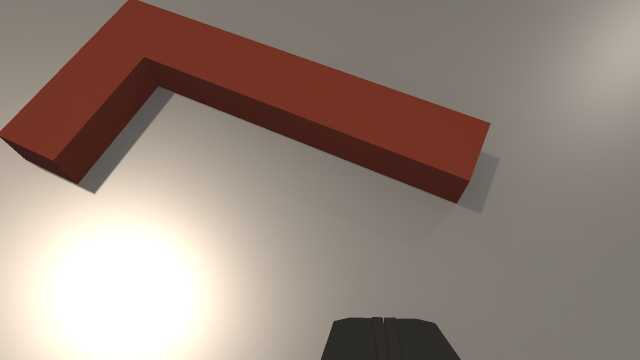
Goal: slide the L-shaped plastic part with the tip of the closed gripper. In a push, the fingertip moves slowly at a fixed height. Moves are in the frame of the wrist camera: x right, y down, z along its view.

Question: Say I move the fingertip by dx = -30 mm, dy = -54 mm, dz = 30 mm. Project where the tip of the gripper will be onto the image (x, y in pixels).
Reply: [248, 73]

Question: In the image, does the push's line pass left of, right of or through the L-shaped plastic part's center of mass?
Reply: Right of it

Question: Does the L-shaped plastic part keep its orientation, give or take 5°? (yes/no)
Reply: no
